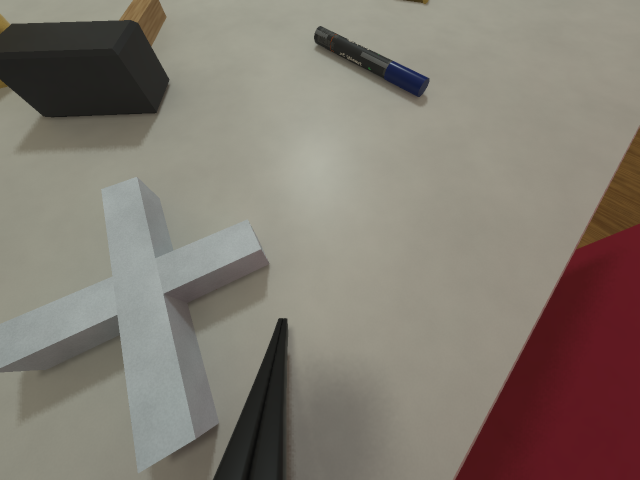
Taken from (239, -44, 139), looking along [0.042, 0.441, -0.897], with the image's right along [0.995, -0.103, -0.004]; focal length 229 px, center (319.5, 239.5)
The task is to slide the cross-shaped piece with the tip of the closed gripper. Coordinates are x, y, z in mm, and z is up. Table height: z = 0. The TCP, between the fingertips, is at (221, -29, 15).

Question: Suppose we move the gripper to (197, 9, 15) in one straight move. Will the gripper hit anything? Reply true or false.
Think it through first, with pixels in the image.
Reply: Path of the gripper's tip: (283, 323) to (238, 259)
Height above the table: 15 mm to 15 mm
After 38 mm, a finger hits the cross-shaped piece at (241, 263).
Answer: true
